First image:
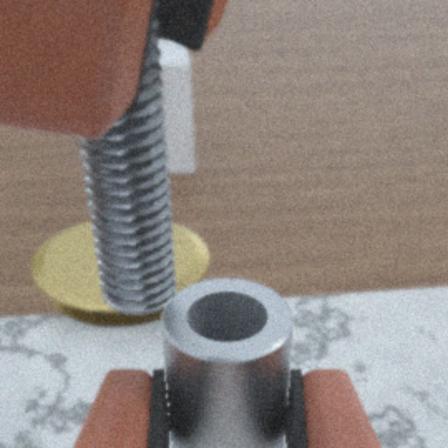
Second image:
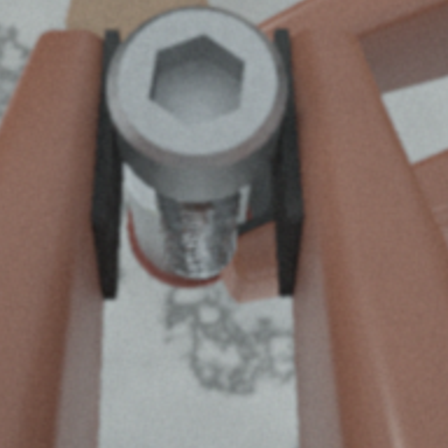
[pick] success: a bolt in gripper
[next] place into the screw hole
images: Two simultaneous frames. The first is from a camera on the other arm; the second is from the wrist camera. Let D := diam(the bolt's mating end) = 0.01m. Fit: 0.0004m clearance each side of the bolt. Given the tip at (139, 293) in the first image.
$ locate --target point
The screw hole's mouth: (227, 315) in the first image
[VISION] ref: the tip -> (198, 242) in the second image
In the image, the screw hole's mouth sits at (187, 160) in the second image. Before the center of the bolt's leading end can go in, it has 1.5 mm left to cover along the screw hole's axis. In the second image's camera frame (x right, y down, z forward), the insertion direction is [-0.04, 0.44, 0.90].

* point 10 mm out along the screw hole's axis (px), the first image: (226, 250)
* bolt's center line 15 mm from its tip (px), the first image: (128, 189)
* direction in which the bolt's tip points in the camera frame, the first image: [-0.02, 0.70, 0.72]
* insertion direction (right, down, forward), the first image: [-0.02, 0.70, 0.72]
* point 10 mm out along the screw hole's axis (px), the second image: (186, 133)
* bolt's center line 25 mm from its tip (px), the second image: (197, 180)
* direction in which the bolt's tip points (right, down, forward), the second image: [-0.04, 0.44, 0.90]
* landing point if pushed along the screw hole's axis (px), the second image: (198, 245)
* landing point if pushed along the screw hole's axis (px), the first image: (140, 302)
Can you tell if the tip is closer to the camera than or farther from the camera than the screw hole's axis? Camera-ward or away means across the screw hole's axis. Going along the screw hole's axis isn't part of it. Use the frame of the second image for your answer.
closer
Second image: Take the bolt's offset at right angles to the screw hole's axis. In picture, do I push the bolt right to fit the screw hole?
No
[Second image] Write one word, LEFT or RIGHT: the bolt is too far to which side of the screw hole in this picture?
RIGHT
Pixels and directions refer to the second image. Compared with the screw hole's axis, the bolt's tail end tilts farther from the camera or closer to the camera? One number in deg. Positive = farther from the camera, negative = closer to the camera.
0
